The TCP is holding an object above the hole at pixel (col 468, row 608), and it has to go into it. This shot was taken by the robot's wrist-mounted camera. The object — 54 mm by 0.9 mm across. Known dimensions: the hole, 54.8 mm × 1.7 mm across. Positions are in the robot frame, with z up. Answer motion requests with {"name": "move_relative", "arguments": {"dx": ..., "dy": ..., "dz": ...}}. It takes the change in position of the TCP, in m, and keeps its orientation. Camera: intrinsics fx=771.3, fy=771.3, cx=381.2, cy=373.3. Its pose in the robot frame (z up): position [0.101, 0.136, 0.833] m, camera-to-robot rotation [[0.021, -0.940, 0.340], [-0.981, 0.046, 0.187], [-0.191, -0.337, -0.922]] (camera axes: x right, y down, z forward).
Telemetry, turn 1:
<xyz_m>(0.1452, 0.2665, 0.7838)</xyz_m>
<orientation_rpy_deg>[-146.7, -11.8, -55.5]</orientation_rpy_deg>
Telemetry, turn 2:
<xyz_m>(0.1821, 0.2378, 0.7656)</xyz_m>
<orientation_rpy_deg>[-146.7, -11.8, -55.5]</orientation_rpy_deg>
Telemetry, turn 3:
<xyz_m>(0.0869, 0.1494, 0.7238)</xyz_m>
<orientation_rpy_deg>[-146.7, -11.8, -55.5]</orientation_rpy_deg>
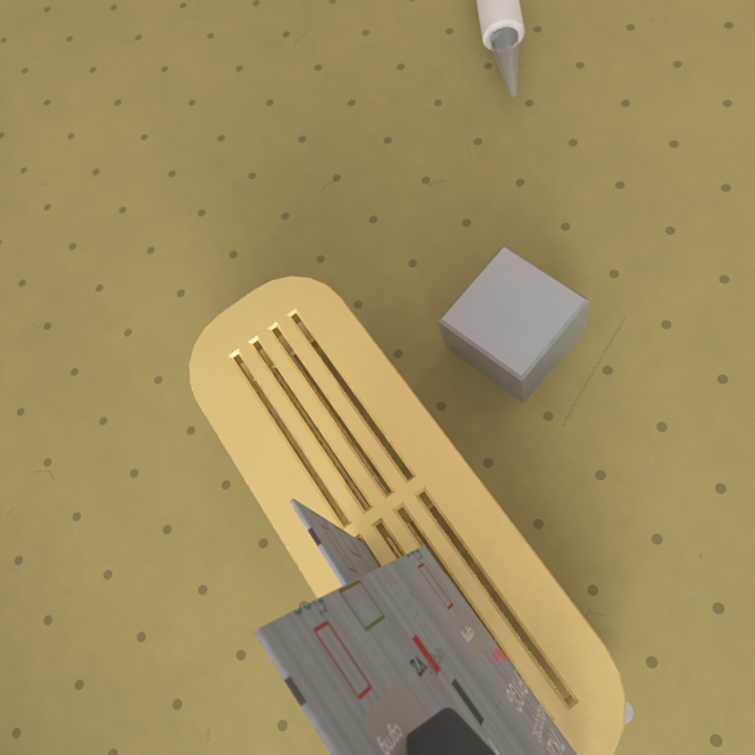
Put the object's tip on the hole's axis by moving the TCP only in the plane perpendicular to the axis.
{"name": "move_relative", "arguments": {"dx": 0.0091, "dy": 0.0070, "dz": 0.0000}}
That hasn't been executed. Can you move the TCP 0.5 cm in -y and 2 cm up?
{"name": "move_relative", "arguments": {"dx": 0.0000, "dy": -0.0050, "dz": 0.0200}}
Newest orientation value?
[-146.7, -11.8, -55.5]
